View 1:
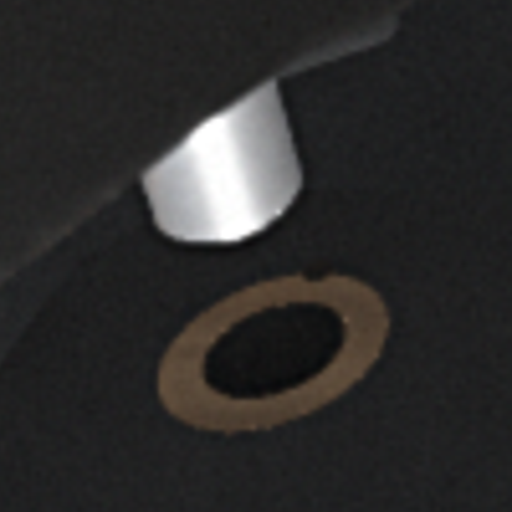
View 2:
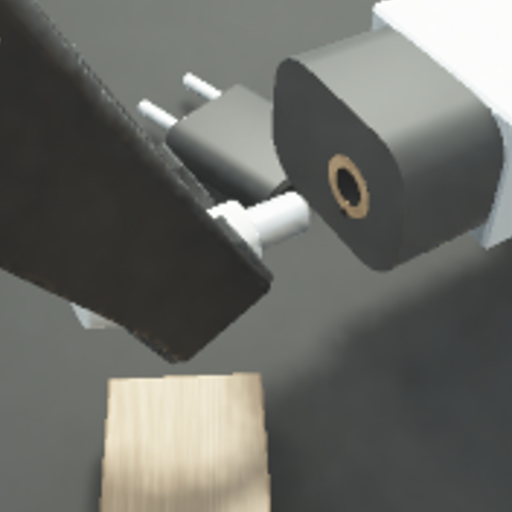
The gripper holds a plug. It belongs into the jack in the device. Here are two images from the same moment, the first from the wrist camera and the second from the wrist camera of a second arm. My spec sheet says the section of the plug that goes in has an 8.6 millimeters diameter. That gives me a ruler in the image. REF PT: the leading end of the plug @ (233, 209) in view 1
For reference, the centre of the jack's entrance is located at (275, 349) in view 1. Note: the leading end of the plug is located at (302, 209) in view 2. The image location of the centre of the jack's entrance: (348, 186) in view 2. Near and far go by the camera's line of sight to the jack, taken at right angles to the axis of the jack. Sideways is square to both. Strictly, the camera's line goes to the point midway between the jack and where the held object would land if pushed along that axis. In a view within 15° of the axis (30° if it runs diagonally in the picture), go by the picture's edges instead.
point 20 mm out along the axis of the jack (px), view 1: (201, 111)
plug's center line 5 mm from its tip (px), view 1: (214, 148)
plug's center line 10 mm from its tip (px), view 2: (260, 227)
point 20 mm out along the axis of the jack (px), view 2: (266, 221)
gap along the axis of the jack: 11.5 mm
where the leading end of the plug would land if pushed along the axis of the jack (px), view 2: (348, 190)
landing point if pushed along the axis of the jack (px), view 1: (274, 342)
